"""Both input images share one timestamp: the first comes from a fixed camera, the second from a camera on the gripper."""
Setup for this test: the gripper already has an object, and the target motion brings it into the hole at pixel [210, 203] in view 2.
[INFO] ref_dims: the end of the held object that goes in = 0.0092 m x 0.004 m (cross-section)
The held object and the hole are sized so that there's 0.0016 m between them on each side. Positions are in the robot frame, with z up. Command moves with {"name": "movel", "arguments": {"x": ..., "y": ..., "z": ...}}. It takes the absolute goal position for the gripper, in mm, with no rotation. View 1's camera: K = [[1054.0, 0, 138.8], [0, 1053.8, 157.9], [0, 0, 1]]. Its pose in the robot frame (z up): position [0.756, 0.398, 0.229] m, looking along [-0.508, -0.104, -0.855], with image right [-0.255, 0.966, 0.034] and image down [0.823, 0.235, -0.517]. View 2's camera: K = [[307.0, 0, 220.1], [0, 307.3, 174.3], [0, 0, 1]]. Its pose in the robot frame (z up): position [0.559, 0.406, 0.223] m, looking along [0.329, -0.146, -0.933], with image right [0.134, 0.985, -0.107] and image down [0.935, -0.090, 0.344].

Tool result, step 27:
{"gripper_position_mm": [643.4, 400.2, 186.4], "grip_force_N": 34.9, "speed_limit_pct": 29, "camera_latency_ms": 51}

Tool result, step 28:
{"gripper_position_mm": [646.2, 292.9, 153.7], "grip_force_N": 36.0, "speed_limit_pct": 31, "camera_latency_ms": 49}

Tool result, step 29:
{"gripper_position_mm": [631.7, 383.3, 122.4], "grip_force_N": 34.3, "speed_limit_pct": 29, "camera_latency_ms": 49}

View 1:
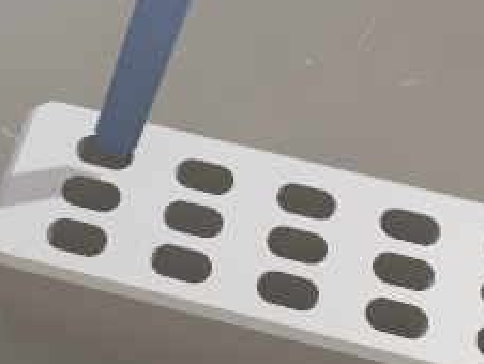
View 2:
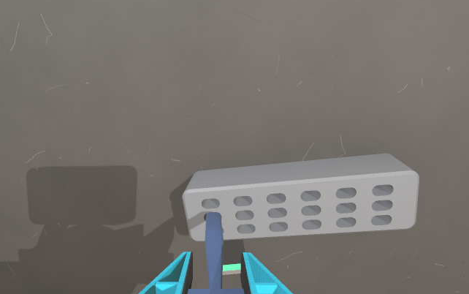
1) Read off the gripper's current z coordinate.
122.4
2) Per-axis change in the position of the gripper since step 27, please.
[-11.7, -16.9, -64.0]
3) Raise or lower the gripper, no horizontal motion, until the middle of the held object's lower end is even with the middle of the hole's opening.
{"name": "movel", "arguments": {"x": 631.7, "y": 383.3, "z": 114.6}}
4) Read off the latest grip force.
34.3 N
